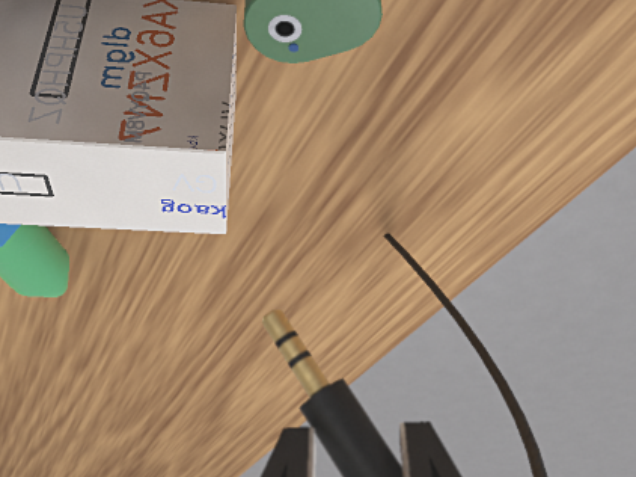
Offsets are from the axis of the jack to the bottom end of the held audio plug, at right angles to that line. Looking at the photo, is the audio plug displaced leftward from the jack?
Yes

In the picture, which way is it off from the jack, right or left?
left

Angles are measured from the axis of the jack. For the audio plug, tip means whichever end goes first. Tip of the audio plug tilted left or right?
Left

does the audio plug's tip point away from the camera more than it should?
no

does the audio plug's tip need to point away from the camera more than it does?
yes

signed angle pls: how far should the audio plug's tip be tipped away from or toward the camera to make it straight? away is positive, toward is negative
+11°
